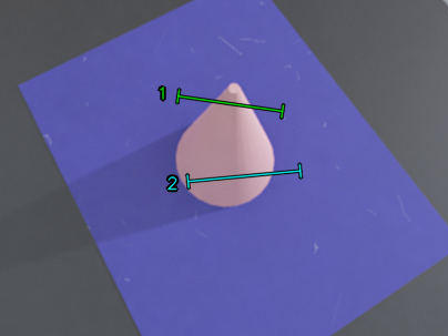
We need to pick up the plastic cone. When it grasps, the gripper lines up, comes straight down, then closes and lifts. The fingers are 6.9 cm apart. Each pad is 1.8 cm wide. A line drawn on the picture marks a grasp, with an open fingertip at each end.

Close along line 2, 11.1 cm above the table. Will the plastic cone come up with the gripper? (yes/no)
no
